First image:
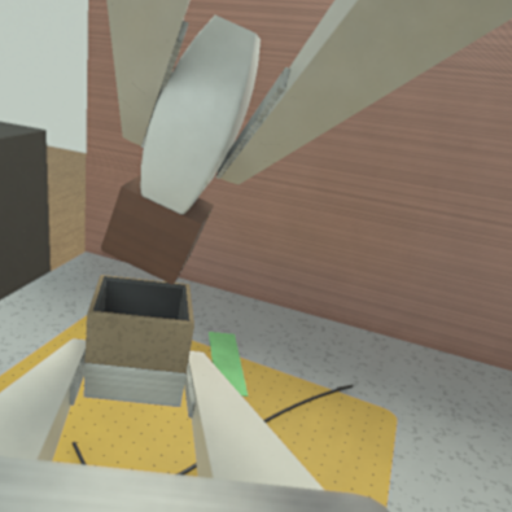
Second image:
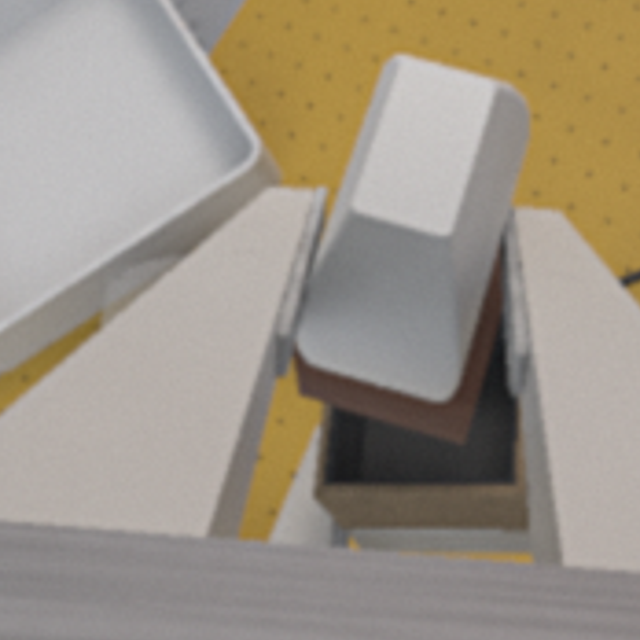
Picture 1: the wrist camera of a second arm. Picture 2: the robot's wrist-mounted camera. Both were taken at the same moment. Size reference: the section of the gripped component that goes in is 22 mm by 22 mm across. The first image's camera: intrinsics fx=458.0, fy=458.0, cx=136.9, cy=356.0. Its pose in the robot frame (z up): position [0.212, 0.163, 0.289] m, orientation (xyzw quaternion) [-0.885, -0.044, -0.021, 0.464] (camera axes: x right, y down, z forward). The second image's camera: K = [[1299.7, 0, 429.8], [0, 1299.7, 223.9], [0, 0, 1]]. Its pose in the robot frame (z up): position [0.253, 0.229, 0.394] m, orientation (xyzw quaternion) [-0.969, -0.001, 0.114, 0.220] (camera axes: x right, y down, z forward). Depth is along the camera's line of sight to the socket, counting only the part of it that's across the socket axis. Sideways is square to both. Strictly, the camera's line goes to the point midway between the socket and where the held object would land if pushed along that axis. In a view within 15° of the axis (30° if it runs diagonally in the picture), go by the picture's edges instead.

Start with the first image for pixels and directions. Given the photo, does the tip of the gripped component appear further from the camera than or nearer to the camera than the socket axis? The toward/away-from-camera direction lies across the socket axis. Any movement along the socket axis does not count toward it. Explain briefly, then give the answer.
The first image: tip at (146, 255), socket at (143, 296)
The second image: tip at (405, 344), socket at (424, 392)
Let g be the gap along the axis, d the offset away from the first image's camera, and s the offset to the right in the first image
s ≈ -0.1 mm
In the first image it looks 11.7 mm out along the axis: 0.92 g + 0.4 d = 11.7
In the second image it looks 6.8 mm out along the axis: 0.43 g + 0.77 d - 0.47 s = 6.8
Solving: g = 11.8 mm, d = 2.2 mm
So: Further

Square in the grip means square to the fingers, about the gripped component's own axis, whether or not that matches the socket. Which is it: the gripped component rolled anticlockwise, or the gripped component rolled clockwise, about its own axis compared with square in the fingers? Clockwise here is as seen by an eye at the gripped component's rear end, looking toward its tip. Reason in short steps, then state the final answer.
Across its tip, its midline runs from (114, 240) to (179, 271)
Square in the fingers, that would run from (112, 242) to (180, 268)
So it's rolled about 12° clockwise
So: Clockwise

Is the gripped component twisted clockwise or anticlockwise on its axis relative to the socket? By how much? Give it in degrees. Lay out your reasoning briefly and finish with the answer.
Across its tip, its midline runs from (114, 240) to (179, 271)
Matched to the socket, that would run from (112, 242) to (180, 268)
So it's rolled about 13° clockwise
So: 13 degrees clockwise

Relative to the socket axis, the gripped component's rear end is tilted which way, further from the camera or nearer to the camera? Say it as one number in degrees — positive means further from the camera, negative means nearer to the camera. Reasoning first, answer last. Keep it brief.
If it were straight, the gripped component would be seen about 72° from end-on
It's seen about 68° from end-on
Its rear end leans 72 - 68 = 4° nearer to the camera, so its tip points further from the camera
So: -4
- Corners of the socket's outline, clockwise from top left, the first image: (106, 277), (182, 285), (185, 319), (96, 310)
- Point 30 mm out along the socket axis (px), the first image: (154, 191)
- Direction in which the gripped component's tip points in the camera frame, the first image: [-0.34, 0.75, 0.56]
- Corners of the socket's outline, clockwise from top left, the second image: (347, 314), (515, 309), (508, 478), (330, 478)
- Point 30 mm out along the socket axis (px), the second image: (371, 297)
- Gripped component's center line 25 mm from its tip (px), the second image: (412, 273)
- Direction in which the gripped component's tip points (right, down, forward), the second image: [-0.05, 0.41, 0.91]
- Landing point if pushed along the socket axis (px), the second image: (424, 379)
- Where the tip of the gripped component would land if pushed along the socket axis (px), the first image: (142, 294)

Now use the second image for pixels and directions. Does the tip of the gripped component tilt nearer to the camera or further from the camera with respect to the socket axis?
Further

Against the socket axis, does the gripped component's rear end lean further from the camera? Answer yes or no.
No

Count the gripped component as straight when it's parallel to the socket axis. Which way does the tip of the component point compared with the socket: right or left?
Left
